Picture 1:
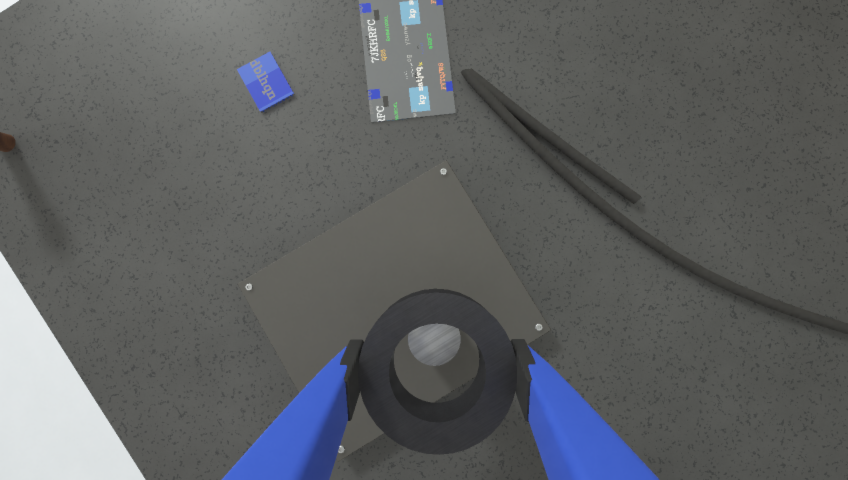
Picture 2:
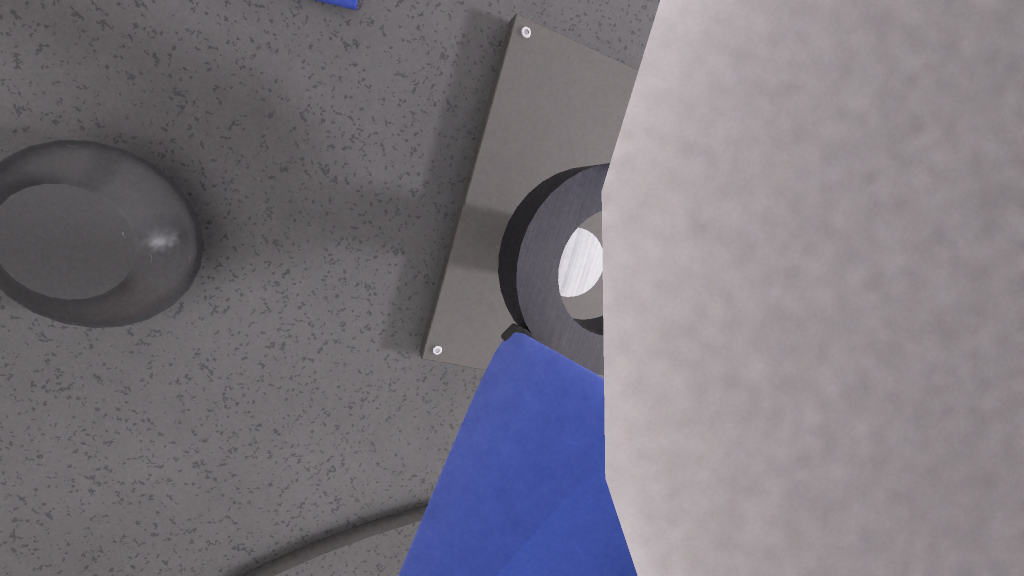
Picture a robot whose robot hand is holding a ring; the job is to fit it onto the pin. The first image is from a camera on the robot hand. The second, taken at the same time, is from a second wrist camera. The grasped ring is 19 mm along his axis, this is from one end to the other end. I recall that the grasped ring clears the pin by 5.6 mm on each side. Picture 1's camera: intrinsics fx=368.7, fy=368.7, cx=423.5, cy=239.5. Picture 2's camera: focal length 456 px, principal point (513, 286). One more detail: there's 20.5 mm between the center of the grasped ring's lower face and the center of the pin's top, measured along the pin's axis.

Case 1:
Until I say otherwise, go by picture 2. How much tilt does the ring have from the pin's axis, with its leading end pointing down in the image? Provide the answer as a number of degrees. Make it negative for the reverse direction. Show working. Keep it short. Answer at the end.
Leading end at (589, 263)
10 mm back along its center line: (603, 268)
If it were straight, that would be at (603, 269)
The difference has a component of 0.7 px up in the image
At about 3.35 px/mm, that's 0.7 / 3.35 = 0.2 mm
Its tail end leans asin(0.2 / 10) = 1° that way, so its leading end points down in the image
Final answer: 1
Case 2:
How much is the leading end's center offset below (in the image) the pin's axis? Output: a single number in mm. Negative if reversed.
-1.7
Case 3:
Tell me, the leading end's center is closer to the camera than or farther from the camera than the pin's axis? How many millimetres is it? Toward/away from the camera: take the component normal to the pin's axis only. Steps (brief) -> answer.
Leading end at (589, 263), pin at (572, 262)
Gap along the axis ≈ 20.5 mm
Pushed straight on, it lands at (564, 254)
Its miss has a component of 10.5 px closer to the camera
Scale that way ≈ 2.5 px/mm
Offset = 10.5 / 2.5 = 4.2 mm
Final answer: Closer, 4.2 mm
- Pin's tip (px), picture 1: (434, 338)
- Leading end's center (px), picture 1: (436, 359)
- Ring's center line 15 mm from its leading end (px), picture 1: (437, 369)
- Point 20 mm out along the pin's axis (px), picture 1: (435, 348)
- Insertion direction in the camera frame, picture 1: [0.00, 0.07, 1.00]
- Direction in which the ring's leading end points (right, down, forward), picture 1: [0.02, 0.05, 1.00]
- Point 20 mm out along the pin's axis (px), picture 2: (597, 272)
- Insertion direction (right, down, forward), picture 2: [-0.29, -0.21, 0.94]
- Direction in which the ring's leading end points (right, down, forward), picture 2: [-0.29, -0.19, 0.94]
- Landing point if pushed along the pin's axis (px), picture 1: (435, 348)
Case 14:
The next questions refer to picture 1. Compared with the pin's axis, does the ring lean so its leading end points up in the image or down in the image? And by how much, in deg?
Up, 1°
